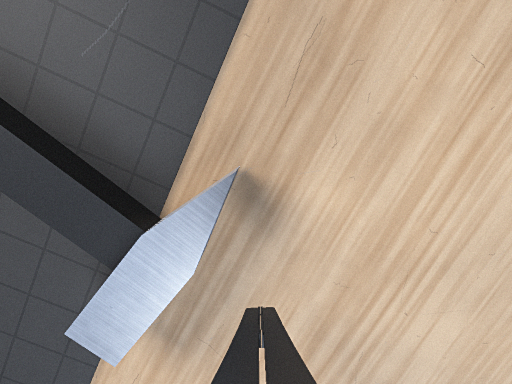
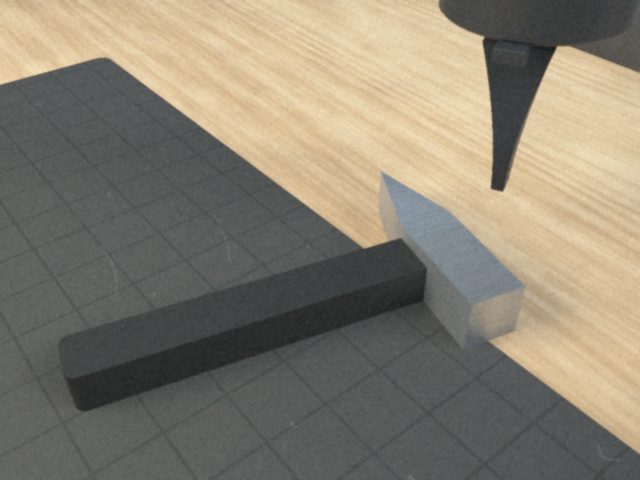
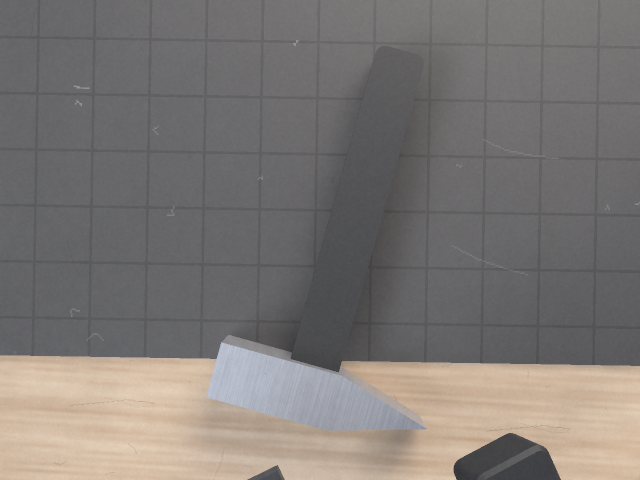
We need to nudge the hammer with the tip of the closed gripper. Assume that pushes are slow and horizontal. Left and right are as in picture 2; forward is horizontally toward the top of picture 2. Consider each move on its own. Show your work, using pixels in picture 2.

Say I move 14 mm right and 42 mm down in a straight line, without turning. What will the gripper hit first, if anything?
Path of the gripper's tip: (499, 185) to (512, 247)
Height above the table: 31 mm to -12 mm
After 33 mm, a finger hits the table at (503, 229).
Answer: The table

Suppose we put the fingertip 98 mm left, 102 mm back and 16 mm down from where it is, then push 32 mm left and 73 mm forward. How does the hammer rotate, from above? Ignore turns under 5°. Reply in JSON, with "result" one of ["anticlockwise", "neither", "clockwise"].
Center of mass: (425, 265)
Path: (312, 355) to (250, 246)
Looking along the push, its line passes 74 mm left of the center of mass.
Pushing on the left turns it clockwise.
Answer: {"result": "clockwise"}
